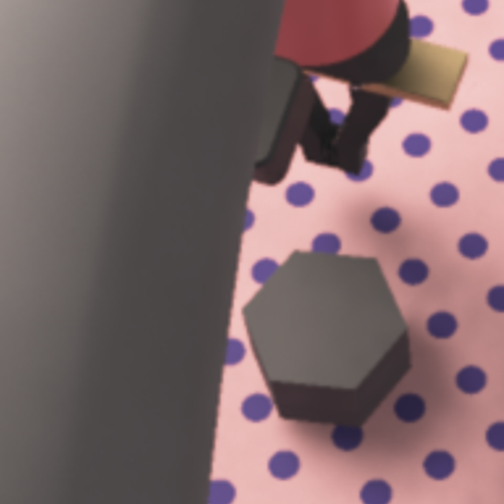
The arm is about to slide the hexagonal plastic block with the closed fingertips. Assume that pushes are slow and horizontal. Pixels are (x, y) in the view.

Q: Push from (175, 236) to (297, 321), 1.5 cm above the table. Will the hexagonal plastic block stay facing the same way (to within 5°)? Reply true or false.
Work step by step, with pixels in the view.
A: In the view, it goes mostly right.
The center of mass is at (327, 338).
The push's line passes through the center of mass.
Pushing right, through the center of mass, slides it with almost no turn.
Answer: true
